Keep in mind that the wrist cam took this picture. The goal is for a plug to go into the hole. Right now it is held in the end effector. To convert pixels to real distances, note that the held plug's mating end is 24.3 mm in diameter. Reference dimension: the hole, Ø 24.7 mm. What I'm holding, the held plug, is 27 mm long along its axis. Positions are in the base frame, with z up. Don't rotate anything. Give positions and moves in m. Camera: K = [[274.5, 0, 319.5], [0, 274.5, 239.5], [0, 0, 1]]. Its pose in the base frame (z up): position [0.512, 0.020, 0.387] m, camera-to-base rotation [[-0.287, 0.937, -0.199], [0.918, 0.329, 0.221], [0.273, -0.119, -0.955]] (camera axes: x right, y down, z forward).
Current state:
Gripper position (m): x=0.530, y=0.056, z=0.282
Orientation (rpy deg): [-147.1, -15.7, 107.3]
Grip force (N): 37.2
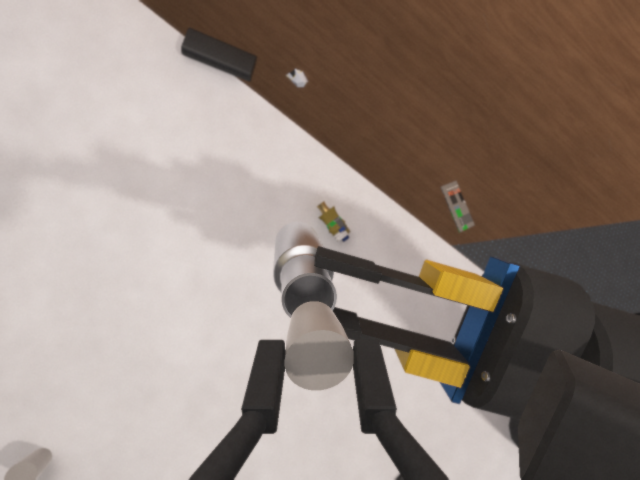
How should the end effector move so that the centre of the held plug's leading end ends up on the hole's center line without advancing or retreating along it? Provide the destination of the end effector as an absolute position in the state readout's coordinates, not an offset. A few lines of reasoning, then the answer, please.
Now at x=0.530, y=0.056, z=0.282
Move by x=-0.005, y=-0.002, z=0.002
x: 0.530 - 0.005 = 0.525
y: 0.056 - 0.002 = 0.054
z: 0.282 + 0.002 = 0.284
Answer: x=0.525, y=0.054, z=0.284
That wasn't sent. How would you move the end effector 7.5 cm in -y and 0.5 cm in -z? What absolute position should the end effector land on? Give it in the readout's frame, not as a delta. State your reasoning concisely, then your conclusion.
Now at x=0.530, y=0.056, z=0.282
Move by x=0.000, y=-0.075, z=-0.005
x: 0.530 + 0.000 = 0.530
y: 0.056 - 0.075 = -0.019
z: 0.282 - 0.005 = 0.277
Answer: x=0.530, y=-0.019, z=0.277
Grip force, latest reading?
37.2 N
